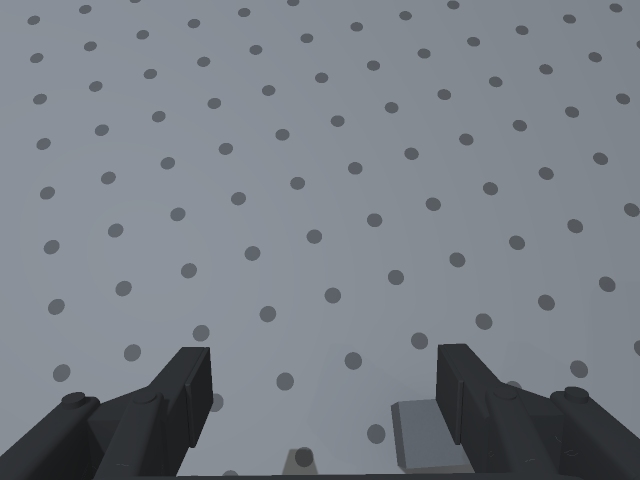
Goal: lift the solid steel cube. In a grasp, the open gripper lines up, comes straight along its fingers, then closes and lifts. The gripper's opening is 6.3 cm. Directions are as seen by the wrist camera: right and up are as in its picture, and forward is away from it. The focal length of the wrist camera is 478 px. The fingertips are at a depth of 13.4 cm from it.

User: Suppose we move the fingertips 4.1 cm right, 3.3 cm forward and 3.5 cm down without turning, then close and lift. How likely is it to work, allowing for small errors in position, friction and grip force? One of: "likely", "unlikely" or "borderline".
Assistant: borderline

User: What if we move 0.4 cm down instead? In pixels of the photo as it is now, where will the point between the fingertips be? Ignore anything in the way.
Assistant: [324, 386]
